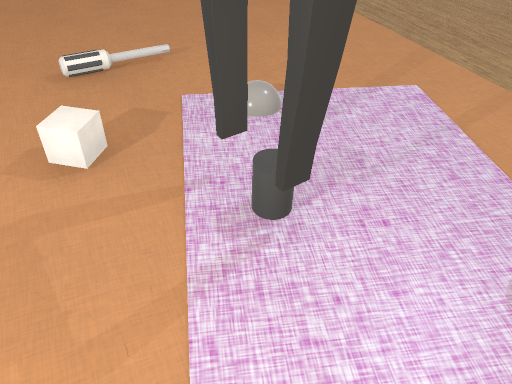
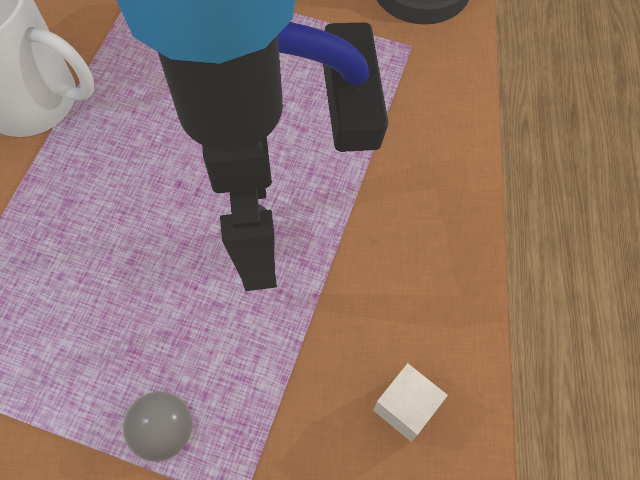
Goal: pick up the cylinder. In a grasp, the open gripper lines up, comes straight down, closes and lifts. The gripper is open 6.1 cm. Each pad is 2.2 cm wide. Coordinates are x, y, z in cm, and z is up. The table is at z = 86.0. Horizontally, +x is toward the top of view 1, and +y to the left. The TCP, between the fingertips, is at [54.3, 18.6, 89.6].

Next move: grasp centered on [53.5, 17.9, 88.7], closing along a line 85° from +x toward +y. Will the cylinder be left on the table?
No
